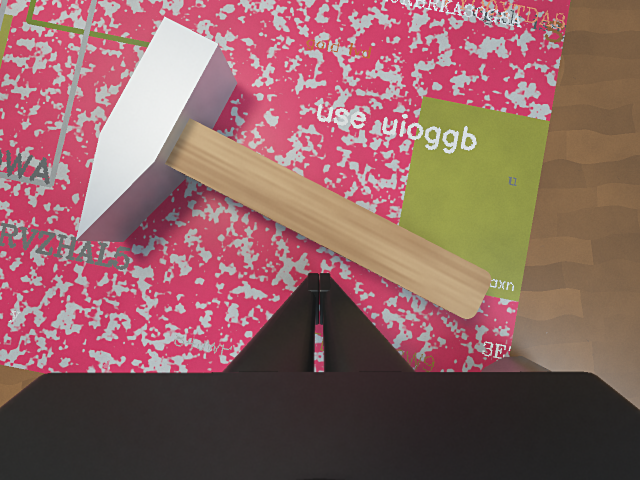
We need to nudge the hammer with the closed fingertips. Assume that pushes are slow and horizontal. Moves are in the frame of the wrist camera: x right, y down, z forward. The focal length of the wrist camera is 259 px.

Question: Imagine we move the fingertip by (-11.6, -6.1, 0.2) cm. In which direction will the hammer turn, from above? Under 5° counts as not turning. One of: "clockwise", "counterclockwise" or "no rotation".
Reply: clockwise
